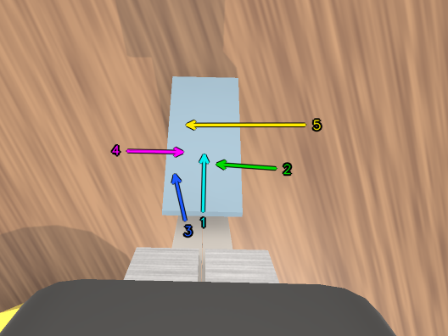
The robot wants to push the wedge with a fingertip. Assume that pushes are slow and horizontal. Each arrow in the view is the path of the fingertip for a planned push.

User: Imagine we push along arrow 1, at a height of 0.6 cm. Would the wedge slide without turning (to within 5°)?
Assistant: Yes
